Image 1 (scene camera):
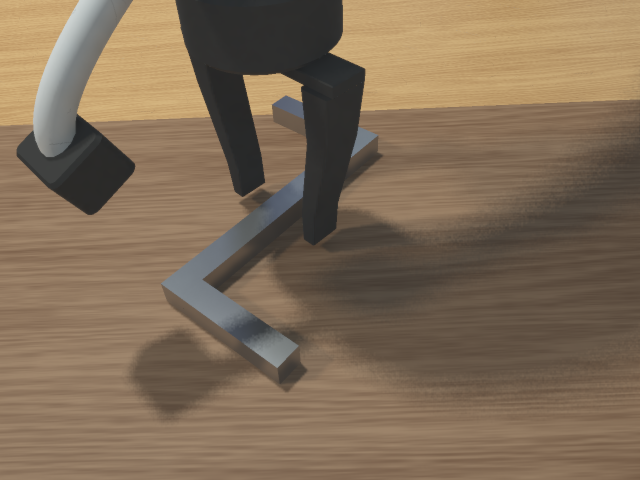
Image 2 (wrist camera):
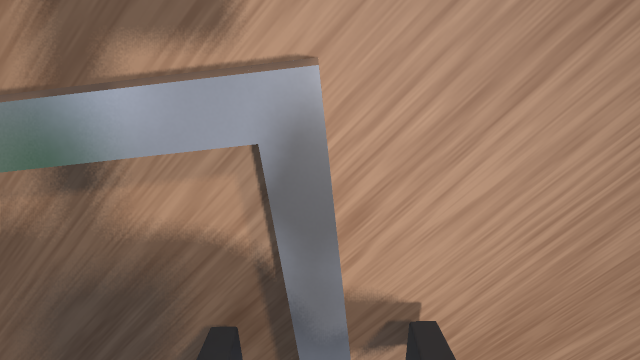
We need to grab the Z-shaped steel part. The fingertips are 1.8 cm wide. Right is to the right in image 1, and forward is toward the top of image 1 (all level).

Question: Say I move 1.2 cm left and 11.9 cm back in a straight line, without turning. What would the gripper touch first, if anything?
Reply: The Z-shaped steel part
